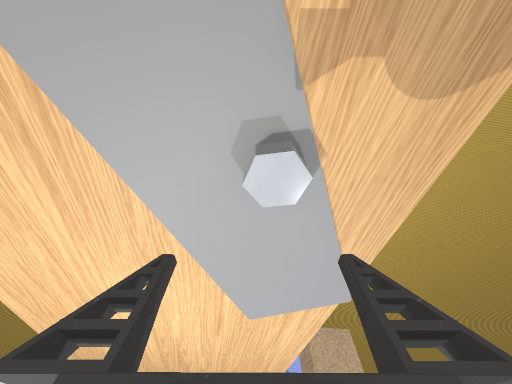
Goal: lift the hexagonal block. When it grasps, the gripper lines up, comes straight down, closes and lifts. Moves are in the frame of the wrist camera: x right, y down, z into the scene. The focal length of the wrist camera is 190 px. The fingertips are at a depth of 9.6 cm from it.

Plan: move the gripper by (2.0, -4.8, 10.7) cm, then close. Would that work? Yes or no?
Yes

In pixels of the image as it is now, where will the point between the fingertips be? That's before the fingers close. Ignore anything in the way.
(275, 178)

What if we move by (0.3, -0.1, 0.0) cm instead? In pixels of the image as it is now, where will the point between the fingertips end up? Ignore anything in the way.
(263, 255)

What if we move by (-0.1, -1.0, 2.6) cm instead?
(256, 228)
